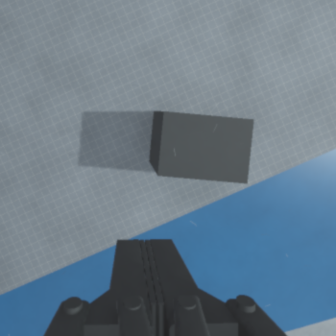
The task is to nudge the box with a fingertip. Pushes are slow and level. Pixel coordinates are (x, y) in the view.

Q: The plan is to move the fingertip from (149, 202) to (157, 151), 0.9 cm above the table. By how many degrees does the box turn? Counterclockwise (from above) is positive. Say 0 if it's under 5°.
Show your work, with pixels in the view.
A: In the view, it goes mostly up.
The center of mass is at (194, 142). Projected to the push's height, it's at (188, 140).
The push's line passes left of the center of mass.
Pushing up, left of the center of mass, turns it clockwise.
Answer: -18
